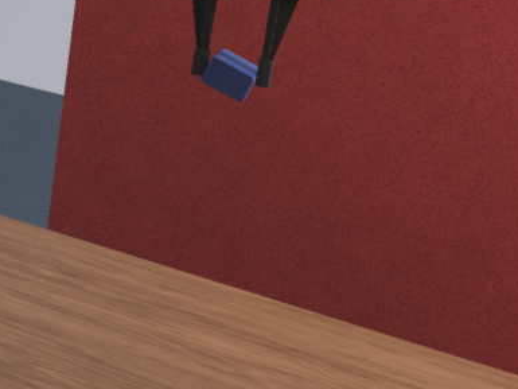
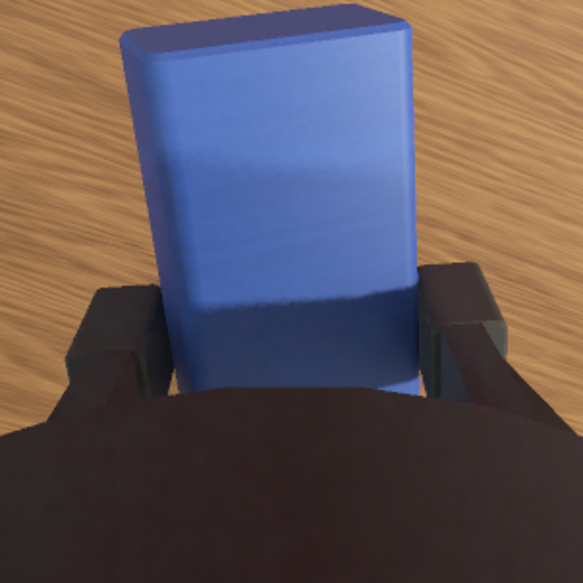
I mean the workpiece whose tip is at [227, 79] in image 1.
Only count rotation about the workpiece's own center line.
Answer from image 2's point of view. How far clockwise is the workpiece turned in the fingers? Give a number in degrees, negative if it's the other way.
-18.7

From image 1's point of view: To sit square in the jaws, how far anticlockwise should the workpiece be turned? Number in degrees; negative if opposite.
18.7

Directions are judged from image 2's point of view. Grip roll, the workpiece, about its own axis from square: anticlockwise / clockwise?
anticlockwise

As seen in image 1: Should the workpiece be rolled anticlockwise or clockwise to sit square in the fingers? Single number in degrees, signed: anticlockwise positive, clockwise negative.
18.7
